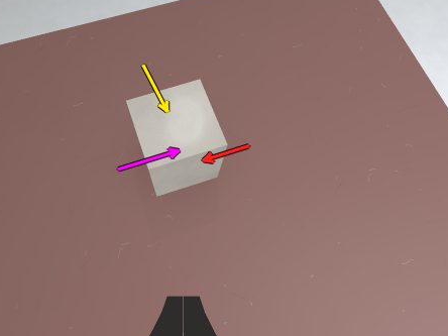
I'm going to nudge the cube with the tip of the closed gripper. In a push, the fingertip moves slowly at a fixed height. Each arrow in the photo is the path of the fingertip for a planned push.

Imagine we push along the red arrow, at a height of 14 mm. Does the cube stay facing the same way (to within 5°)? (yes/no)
no
